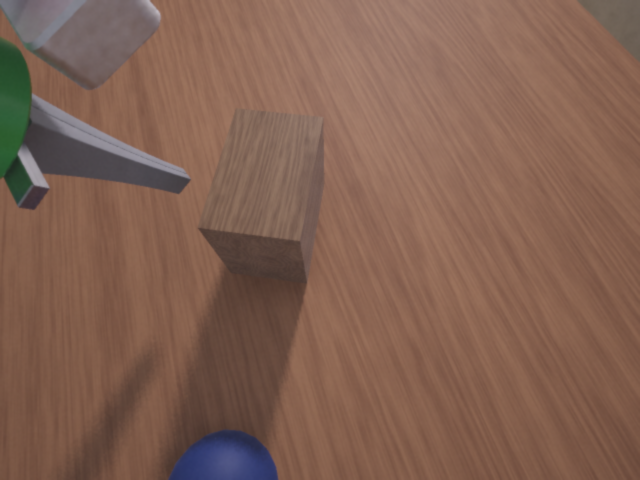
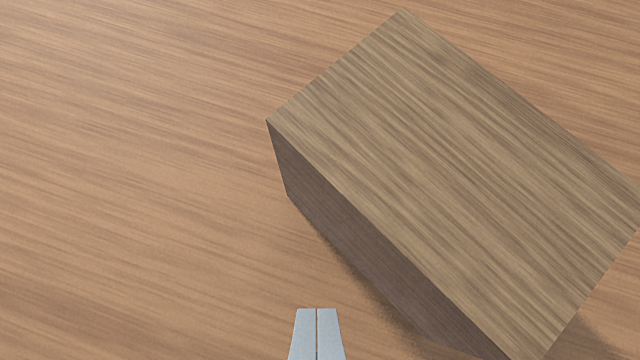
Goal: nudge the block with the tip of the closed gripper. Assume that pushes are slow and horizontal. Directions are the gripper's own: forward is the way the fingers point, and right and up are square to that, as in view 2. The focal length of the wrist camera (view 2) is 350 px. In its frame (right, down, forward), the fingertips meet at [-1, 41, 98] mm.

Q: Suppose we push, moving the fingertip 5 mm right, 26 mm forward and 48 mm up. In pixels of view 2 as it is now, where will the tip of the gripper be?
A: [329, 148]

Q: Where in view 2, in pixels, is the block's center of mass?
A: [416, 197]

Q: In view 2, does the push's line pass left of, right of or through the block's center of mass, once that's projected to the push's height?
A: Left of it

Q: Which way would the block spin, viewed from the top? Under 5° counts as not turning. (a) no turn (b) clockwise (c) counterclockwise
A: b

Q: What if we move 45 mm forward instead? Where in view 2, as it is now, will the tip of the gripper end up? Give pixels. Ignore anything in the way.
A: [317, 263]

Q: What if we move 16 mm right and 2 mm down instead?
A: [372, 335]
